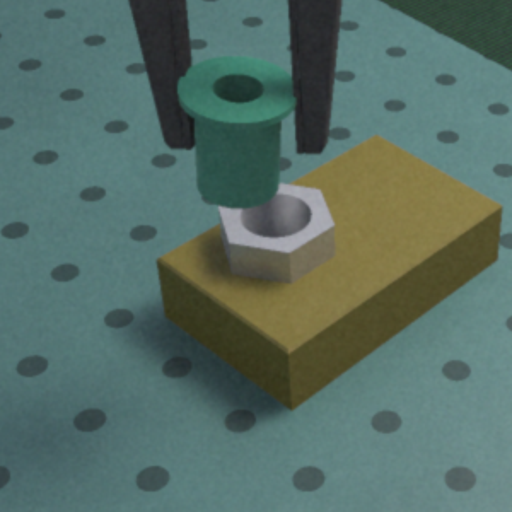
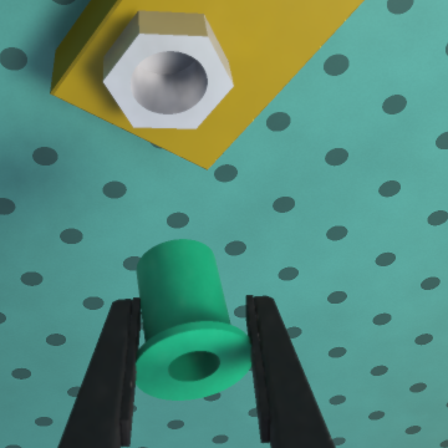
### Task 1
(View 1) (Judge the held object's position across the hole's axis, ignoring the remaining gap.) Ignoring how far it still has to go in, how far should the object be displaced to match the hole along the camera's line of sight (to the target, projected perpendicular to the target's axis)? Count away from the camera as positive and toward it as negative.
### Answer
+30.5 mm
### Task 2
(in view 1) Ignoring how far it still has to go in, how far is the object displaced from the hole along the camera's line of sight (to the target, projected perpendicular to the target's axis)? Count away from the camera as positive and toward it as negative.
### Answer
-30.5 mm
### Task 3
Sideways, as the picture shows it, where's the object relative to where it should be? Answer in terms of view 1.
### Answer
Too far left
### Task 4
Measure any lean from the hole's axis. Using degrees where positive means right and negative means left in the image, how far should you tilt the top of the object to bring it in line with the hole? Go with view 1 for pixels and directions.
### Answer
-4°
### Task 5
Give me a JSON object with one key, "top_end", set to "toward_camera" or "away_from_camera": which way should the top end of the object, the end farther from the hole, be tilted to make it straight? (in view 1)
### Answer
{"top_end": "away_from_camera"}
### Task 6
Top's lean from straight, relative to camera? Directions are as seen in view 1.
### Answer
2° toward the camera.
